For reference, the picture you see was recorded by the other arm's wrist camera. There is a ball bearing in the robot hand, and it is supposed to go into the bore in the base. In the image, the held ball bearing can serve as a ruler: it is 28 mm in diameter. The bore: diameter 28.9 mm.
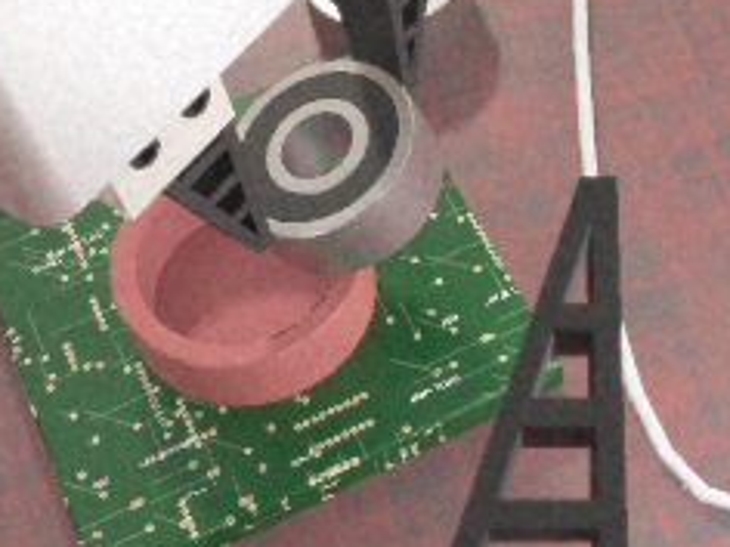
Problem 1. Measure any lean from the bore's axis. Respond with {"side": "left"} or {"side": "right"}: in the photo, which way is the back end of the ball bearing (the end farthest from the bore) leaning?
{"side": "left"}
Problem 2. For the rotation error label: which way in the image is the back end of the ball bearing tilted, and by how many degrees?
Left, 15.7°
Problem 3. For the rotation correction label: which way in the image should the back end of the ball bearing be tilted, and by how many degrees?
Right, 15.7°
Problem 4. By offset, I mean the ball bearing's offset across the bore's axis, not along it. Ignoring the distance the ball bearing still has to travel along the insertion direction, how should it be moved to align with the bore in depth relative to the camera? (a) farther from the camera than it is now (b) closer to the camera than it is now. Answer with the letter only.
b
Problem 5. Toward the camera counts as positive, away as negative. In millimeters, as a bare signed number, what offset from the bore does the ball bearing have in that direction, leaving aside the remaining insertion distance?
-2.1
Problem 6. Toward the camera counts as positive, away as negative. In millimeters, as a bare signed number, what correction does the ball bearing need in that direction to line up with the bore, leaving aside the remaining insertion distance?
2.1
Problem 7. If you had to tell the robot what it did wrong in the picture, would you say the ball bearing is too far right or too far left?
I'd say it's too far right.
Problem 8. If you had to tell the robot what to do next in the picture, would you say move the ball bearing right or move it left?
I'd say move it left.
